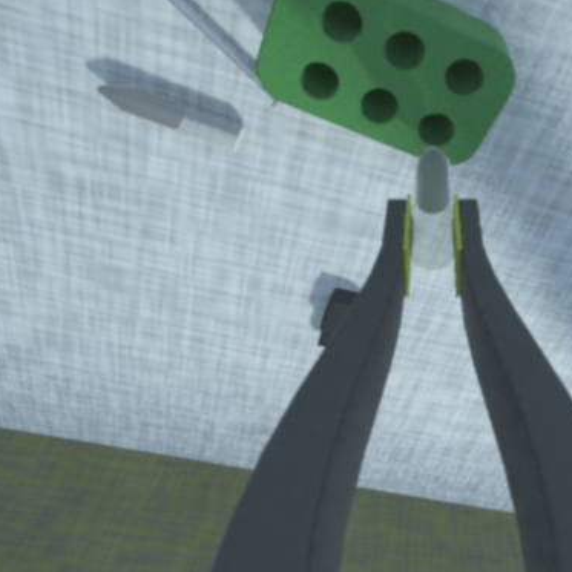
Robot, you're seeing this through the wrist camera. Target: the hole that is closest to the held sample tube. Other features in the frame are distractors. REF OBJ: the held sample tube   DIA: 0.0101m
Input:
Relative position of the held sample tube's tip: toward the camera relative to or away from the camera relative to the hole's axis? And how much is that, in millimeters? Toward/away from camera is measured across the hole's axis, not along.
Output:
Away, 4.9 mm

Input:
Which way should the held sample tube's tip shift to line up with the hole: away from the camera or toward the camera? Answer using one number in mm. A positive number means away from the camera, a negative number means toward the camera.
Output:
-4.9

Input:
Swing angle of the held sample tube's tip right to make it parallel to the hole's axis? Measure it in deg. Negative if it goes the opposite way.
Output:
0

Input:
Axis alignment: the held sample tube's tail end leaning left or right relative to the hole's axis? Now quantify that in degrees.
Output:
0°
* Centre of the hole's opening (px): [435, 130]
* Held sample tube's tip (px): [432, 149]
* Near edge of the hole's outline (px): [436, 113]
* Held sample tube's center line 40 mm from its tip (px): [432, 234]
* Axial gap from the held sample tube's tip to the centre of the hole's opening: 2.7 mm
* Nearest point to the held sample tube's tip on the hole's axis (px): [435, 134]
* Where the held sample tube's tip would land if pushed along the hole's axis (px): [432, 144]
